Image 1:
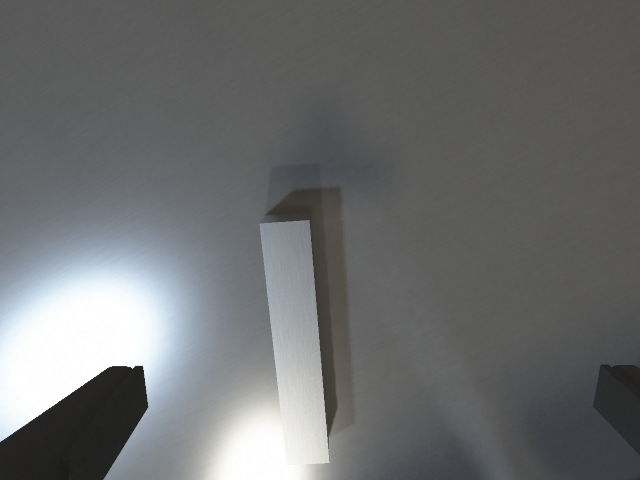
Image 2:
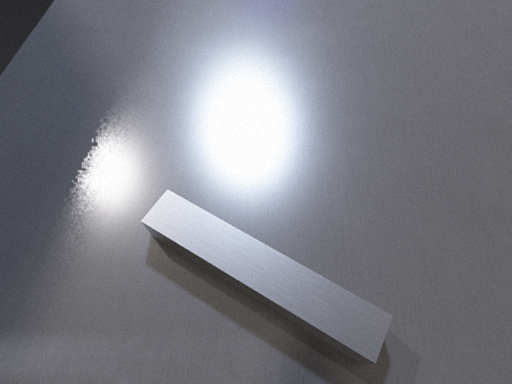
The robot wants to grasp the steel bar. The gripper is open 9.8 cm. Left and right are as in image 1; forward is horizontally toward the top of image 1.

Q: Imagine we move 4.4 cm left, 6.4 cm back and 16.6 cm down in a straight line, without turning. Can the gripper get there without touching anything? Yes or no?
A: Yes
